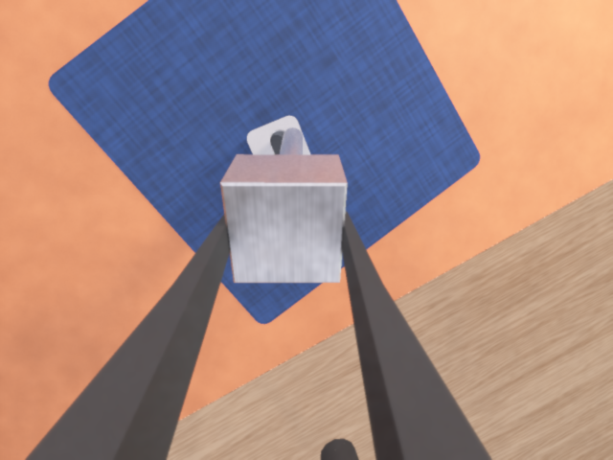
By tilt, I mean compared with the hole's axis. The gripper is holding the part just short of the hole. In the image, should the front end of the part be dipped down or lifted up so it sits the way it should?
down

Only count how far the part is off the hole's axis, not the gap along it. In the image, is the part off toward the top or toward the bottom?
Top

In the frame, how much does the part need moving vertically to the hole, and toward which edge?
1.8 mm, toward the bottom edge

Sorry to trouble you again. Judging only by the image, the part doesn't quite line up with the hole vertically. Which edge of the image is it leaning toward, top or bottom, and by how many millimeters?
Top, 1.8 mm

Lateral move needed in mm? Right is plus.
-5.6 mm

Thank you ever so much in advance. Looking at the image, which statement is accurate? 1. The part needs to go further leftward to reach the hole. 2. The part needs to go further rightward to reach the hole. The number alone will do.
1

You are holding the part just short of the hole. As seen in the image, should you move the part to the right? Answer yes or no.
No

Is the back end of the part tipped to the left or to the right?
left

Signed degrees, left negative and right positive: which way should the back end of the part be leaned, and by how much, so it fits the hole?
+8°

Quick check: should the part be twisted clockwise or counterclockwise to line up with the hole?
counterclockwise

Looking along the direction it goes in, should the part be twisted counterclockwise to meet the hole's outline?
Yes.
